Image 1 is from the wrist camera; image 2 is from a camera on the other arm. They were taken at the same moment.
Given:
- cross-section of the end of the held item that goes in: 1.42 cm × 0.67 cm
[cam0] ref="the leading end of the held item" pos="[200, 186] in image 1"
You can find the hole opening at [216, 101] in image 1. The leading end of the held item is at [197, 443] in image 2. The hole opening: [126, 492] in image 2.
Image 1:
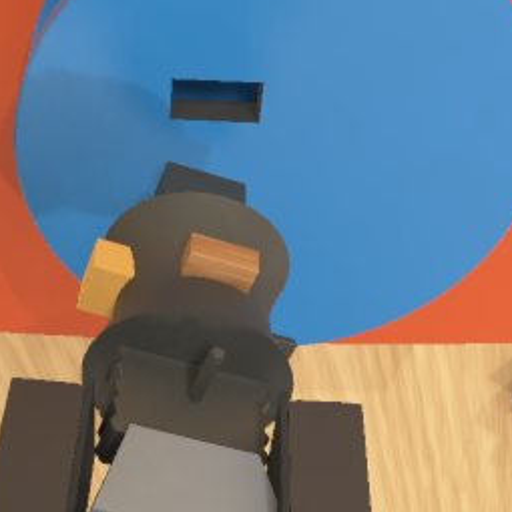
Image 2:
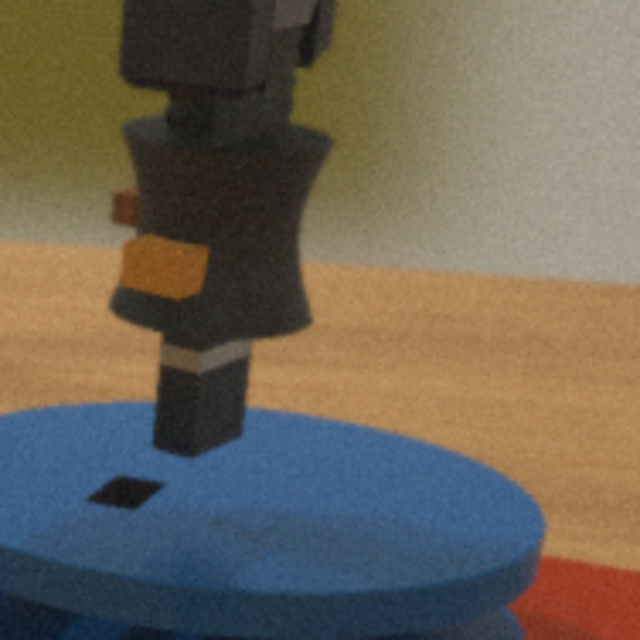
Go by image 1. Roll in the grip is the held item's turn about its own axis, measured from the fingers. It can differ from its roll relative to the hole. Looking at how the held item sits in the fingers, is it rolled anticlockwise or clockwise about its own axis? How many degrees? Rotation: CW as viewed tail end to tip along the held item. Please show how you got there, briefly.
Across its tip, its midline runs from [162, 175] to [237, 197]
Square in the fingers, that would run from [161, 183] to [239, 189]
So it's rolled about 15° clockwise
Answer: 15° clockwise

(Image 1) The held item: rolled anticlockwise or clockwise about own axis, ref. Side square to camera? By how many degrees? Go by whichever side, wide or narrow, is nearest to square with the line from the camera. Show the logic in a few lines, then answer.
Across its tip, its midline runs from [162, 175] to [237, 197]
Square to the camera, that would run from [161, 183] to [239, 189]
So it's rolled about 16° clockwise
Answer: 16° clockwise

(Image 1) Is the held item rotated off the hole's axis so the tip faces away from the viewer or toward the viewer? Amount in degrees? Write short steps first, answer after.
If it were straight, the held item would be seen about 37° from end-on
It's seen about 38° from end-on
Its tail end leans 38 - 37 = 1° away from the viewer, so its tip points toward the viewer
Answer: 1° toward

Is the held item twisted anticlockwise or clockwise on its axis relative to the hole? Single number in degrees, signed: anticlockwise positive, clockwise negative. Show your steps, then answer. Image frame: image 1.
Across its tip, its midline runs from [162, 175] to [237, 197]
Matched to the hole, that would run from [161, 183] to [239, 189]
So it's rolled about 15° clockwise
Answer: -15

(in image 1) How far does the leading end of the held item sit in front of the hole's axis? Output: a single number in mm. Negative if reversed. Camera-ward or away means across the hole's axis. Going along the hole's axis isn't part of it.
-10.7

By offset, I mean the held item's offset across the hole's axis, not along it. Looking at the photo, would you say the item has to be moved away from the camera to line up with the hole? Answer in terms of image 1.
No
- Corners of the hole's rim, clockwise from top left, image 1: [171, 78], [263, 82], [259, 123], [169, 119]
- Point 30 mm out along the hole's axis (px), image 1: [223, 208]
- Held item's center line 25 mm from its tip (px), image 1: [193, 286]
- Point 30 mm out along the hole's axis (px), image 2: [142, 295]
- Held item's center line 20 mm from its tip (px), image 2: [210, 310]
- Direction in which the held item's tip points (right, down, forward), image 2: [-0.05, 0.90, 0.44]
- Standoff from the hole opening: 10.0 mm
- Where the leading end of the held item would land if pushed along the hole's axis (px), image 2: [191, 507]
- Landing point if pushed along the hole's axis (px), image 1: [199, 152]

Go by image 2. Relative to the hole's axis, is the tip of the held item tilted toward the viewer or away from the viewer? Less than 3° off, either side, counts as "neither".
Away
